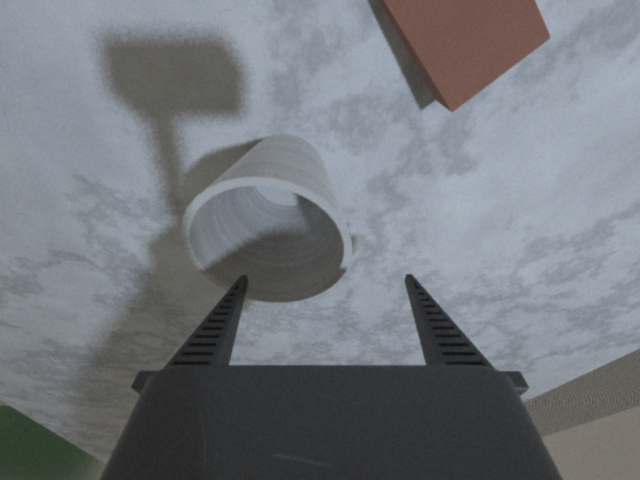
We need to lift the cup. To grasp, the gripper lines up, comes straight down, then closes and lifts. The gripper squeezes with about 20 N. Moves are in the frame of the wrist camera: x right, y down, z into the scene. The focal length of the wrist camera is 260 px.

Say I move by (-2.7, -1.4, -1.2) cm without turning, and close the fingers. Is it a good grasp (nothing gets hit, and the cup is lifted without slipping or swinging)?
Yes

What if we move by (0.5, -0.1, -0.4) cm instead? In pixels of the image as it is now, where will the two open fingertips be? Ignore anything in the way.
(255, 277) and (417, 276)

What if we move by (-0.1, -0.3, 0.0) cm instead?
(246, 273) and (403, 272)
